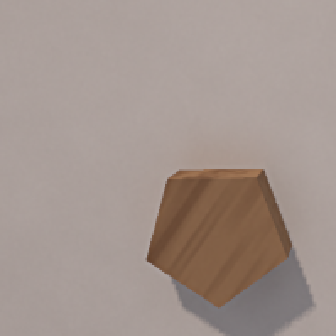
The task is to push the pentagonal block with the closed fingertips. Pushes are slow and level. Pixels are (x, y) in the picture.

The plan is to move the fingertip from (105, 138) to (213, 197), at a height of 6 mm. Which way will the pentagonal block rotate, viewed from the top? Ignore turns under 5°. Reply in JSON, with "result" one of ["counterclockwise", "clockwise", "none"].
{"result": "clockwise"}
